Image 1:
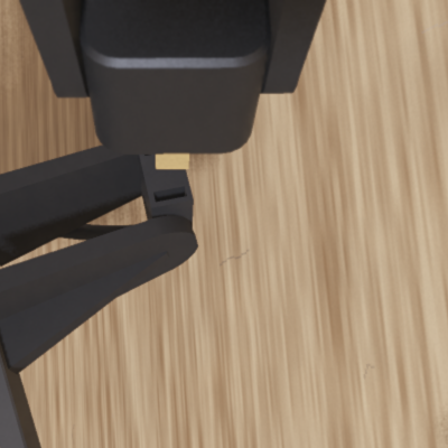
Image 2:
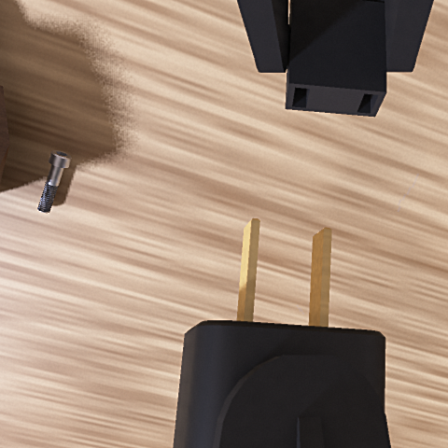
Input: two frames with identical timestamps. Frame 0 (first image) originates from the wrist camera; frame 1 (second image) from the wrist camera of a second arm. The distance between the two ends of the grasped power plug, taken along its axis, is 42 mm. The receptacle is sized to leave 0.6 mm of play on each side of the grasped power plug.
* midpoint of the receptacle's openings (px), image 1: (164, 170)
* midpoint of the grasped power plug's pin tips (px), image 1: (171, 138)
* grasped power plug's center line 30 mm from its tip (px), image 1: (173, 34)
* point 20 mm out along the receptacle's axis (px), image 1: (162, 121)
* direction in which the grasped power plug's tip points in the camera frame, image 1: [0.00, 0.37, 0.93]
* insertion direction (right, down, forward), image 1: [0.01, 0.38, 0.93]
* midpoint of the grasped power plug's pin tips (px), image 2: (287, 226)
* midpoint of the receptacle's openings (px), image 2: (334, 101)
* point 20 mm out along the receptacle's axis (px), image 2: (332, 201)
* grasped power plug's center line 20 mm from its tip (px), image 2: (280, 343)
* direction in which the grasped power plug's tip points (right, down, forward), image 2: [0.04, -0.96, 0.26]
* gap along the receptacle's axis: 25.0 mm
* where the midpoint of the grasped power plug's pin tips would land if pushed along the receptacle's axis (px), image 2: (293, 98)
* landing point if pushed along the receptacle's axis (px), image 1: (172, 198)
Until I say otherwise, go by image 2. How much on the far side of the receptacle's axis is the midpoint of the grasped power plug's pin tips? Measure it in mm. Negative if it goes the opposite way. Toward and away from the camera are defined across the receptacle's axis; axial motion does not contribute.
-0.5
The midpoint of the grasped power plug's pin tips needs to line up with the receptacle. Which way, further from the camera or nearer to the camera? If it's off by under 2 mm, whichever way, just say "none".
none
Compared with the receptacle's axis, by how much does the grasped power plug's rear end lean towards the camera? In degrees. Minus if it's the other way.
-1
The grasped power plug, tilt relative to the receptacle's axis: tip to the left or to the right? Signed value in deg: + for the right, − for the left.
1
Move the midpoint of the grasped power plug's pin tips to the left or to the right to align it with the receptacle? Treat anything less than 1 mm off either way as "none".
right
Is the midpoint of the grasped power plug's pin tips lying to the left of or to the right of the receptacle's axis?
left
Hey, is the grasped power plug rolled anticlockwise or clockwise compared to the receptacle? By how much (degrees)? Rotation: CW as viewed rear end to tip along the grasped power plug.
clockwise, 11°
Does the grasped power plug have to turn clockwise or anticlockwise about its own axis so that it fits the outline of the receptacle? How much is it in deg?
anticlockwise, 11°
